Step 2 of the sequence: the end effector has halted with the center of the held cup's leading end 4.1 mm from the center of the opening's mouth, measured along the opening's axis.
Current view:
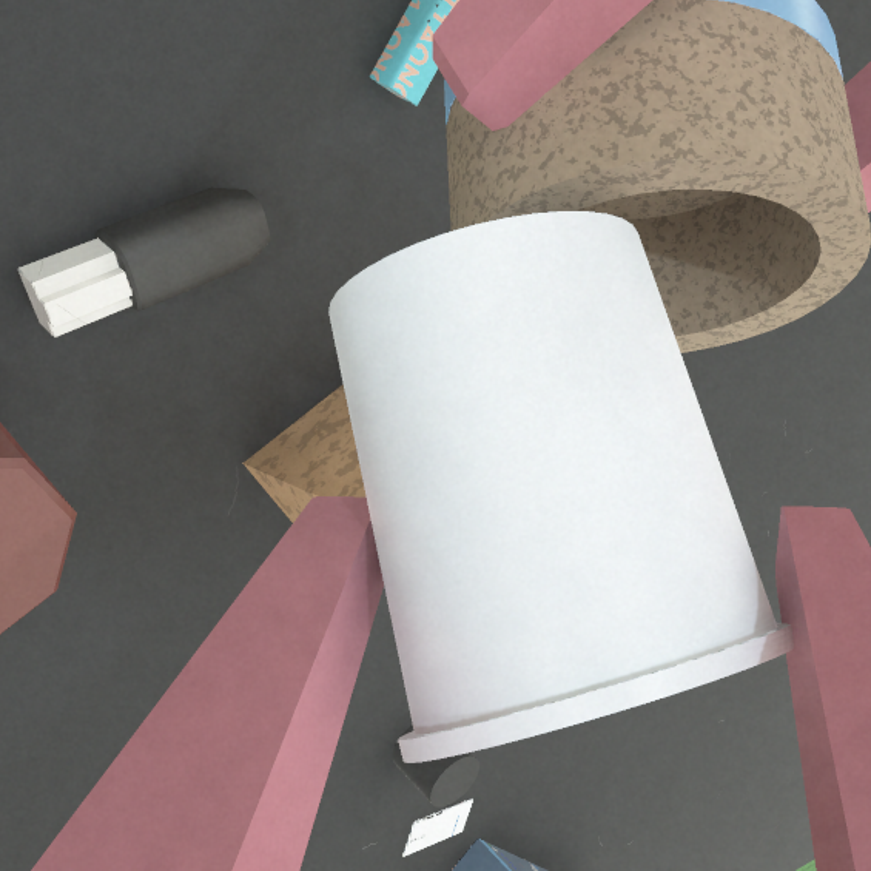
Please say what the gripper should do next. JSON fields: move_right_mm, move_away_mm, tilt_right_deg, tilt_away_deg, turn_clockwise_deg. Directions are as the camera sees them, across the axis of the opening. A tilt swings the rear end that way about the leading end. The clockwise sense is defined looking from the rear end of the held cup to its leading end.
{"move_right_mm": 18.2, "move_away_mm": 10.0, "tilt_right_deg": -11, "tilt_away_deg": -10, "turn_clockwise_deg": 0}
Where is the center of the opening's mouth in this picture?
(662, 274)
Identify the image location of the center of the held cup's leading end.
(487, 280)
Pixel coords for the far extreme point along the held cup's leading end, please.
(497, 321)
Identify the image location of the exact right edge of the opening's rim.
(818, 260)
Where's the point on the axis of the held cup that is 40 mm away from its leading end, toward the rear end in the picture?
(597, 676)
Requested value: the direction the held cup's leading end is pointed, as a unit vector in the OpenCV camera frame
[-0.28, -0.95, 0.16]
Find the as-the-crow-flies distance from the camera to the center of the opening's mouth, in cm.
12.6 cm
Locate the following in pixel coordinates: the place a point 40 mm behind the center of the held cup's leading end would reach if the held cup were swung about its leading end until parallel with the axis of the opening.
(511, 690)
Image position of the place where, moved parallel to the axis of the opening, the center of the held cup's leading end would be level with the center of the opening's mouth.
(485, 243)
